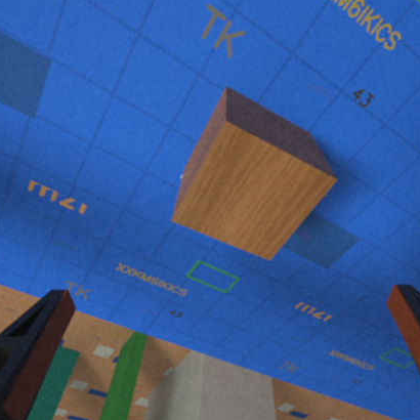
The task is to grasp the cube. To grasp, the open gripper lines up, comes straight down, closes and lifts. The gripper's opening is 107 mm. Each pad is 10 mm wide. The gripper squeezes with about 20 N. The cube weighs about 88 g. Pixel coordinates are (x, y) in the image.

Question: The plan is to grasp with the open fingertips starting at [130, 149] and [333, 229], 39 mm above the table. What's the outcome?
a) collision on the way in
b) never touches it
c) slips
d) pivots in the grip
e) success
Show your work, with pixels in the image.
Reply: Way in: clear.
The fingers overlap it by 14 mm from their tips.
Width at the pads: 52 mm
Once gripped, the pads press on it head-on.
Weight: about 88 g
Center of mass: [247, 172], 6 mm horizontally from the middle of where it's gripped
The pads can hold that.
Answer: e
